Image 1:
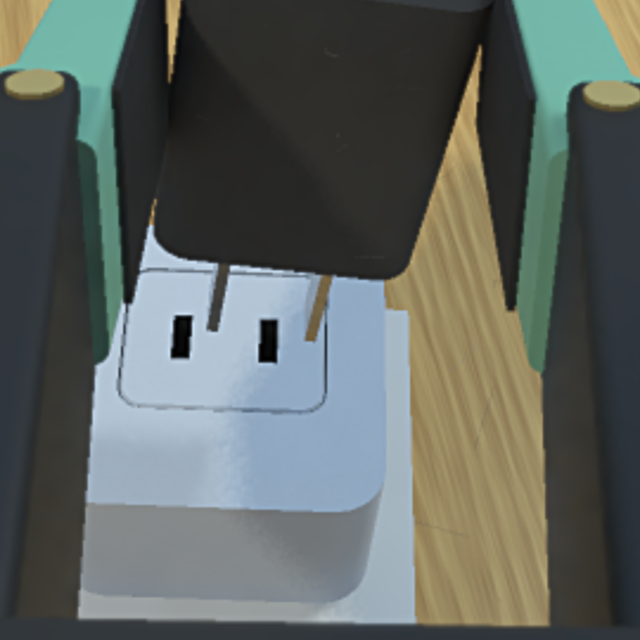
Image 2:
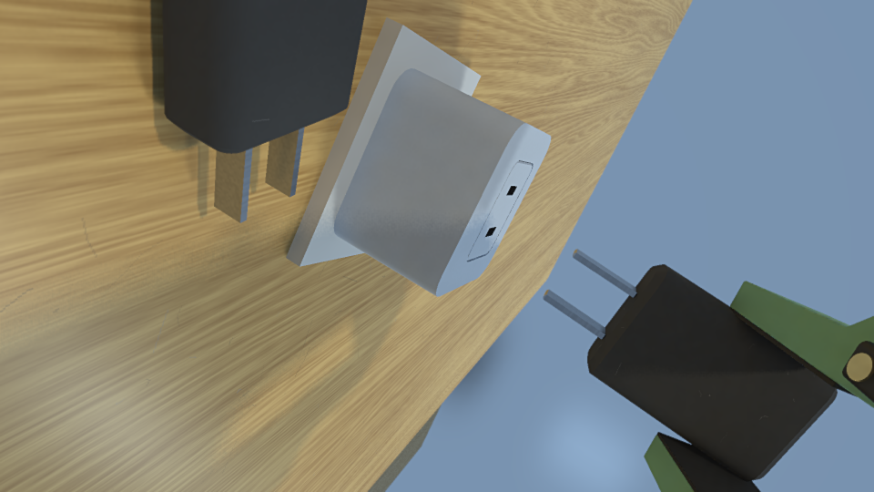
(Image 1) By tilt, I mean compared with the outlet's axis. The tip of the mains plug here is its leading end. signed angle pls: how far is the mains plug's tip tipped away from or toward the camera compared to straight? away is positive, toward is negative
-6°
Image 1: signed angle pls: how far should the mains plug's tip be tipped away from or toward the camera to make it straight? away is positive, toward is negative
+6°
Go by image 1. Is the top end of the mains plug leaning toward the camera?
No
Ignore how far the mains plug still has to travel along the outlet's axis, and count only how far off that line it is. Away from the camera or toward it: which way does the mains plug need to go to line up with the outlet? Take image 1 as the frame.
away
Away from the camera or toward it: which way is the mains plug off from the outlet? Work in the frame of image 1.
toward
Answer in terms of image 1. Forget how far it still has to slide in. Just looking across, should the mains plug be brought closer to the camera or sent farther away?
farther away
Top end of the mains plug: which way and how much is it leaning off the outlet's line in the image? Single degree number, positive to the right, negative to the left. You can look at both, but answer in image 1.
6°
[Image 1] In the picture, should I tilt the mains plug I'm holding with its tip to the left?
No
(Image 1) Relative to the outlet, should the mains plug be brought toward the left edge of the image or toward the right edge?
It should be brought toward the left edge.
